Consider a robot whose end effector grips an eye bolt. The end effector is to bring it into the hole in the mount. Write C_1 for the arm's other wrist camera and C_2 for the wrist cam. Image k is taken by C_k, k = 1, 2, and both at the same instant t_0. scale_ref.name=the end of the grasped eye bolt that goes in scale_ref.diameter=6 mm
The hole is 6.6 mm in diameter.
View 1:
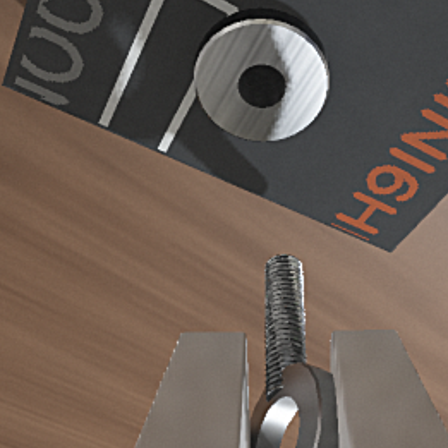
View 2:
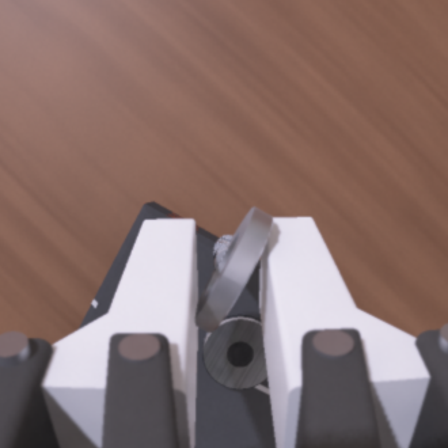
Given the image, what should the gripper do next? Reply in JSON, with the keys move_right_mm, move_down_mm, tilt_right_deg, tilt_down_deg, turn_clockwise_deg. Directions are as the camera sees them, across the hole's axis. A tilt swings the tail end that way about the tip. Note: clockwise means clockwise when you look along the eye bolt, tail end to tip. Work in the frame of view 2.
{"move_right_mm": 3.1, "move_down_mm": 26.5, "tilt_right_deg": 0, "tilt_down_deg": 0, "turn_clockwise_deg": 0}

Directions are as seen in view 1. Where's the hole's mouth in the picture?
[262, 86]

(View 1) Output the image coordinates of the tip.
[283, 266]

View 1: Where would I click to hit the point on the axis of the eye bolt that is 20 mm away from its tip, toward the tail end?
[286, 369]

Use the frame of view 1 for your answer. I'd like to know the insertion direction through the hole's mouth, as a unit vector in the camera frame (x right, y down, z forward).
[-0.03, -0.79, 0.61]

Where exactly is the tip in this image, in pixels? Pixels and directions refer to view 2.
[227, 248]

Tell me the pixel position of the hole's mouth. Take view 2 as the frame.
[240, 354]

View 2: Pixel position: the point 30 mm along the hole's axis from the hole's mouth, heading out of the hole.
[246, 401]

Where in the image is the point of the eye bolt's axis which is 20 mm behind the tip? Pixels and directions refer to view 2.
[230, 260]

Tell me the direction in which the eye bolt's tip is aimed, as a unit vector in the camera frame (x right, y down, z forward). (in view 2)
[-0.03, -0.08, 1.00]

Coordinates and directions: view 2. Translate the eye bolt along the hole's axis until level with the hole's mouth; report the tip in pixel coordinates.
[227, 244]

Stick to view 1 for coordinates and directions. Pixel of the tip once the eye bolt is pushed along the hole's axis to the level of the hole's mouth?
[282, 231]
